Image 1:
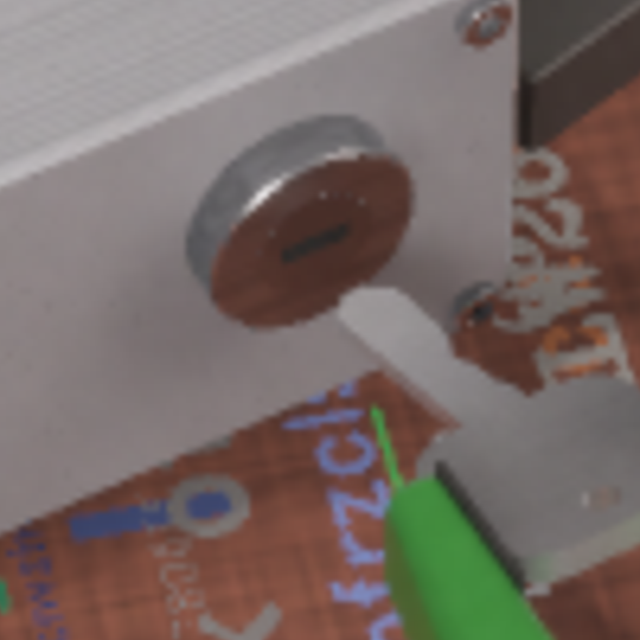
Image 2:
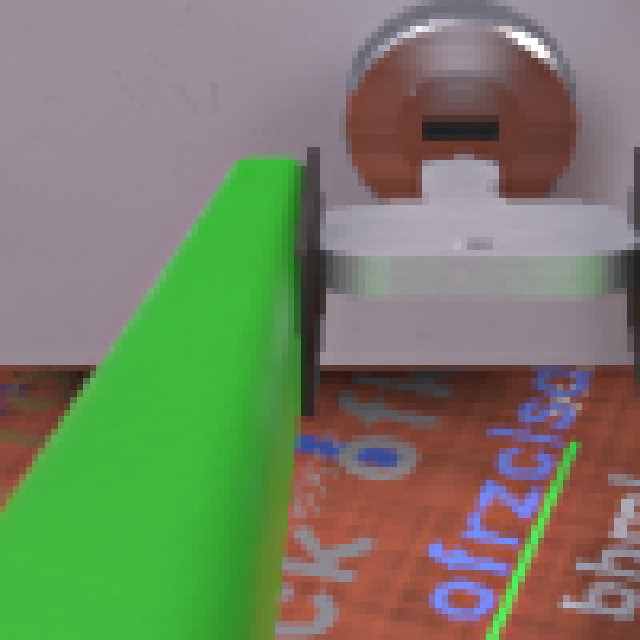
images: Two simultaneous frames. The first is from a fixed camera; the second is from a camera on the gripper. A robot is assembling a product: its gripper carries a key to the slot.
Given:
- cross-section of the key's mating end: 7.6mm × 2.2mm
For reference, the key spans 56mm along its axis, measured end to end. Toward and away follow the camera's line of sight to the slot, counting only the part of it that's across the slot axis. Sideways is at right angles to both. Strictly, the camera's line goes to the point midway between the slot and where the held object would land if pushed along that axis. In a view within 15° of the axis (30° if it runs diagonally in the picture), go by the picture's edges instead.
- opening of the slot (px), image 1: (315, 243)
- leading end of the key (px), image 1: (355, 299)
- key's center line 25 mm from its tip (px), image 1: (474, 400)
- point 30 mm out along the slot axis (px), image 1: (457, 438)
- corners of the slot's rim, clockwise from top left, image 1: (282, 249), (347, 220), (348, 237), (282, 265)
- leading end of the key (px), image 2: (460, 169)
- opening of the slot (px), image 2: (460, 129)
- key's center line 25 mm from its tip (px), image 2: (468, 210)
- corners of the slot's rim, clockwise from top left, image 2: (422, 118), (498, 118), (498, 140), (422, 140)
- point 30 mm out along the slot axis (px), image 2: (462, 276)
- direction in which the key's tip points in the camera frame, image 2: [-0.02, -0.19, 0.98]
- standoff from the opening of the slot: 8.7 mm
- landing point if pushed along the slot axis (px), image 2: (460, 130)
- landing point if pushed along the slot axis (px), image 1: (314, 243)
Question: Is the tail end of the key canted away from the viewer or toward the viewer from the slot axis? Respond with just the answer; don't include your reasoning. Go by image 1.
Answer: toward
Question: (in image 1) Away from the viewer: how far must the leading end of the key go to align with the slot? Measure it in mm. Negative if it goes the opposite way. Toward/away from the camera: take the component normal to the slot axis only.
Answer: 0.0
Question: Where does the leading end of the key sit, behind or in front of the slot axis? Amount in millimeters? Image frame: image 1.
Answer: 0.0 mm
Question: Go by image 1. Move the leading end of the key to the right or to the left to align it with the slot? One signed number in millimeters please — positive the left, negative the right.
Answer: -0.1
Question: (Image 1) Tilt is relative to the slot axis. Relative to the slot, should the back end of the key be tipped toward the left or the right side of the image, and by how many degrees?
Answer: Toward the left side, 9 degrees
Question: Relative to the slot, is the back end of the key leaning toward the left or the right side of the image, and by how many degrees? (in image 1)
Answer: Toward the right side, 9 degrees
